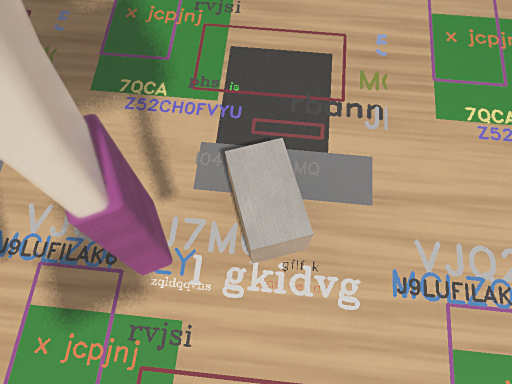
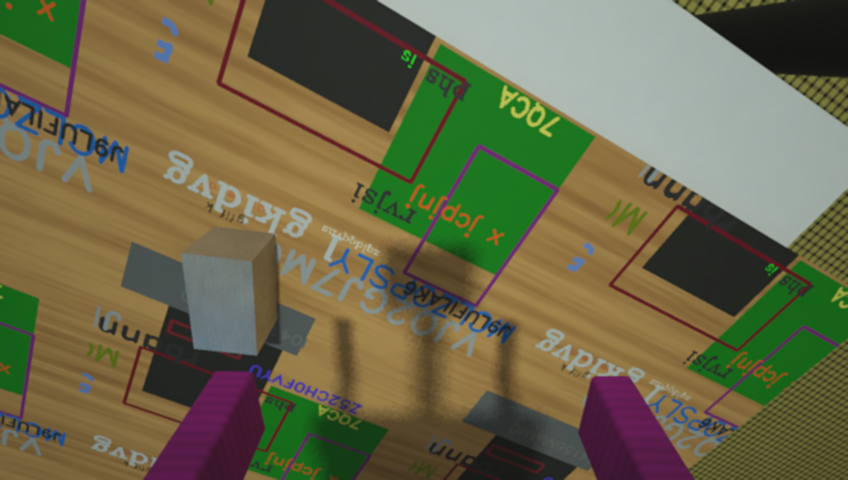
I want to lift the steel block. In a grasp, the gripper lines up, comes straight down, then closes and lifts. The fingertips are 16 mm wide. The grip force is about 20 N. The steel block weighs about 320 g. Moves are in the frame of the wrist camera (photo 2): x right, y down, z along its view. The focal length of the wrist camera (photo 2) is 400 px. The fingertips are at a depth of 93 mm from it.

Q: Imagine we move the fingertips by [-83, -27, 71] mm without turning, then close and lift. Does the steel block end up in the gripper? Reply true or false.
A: false

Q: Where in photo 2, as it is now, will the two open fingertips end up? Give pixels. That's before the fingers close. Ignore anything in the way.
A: [128, 264] and [311, 267]

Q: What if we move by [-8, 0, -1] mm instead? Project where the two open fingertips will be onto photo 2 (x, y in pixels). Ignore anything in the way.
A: [222, 404] and [550, 408]

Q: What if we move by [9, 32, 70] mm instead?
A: [351, 411] and [536, 413]

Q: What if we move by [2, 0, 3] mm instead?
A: [274, 396] and [587, 400]

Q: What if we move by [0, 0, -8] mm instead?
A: [245, 416] and [598, 420]
